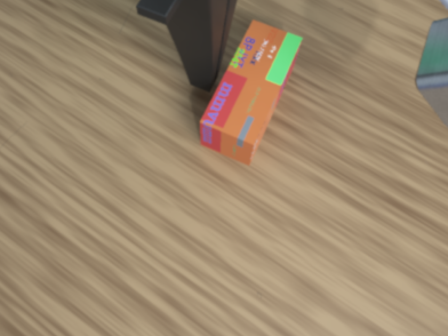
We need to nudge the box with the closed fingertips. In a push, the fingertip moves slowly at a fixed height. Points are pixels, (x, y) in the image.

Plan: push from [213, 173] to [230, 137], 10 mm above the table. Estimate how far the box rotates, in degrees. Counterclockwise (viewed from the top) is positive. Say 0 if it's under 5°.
0
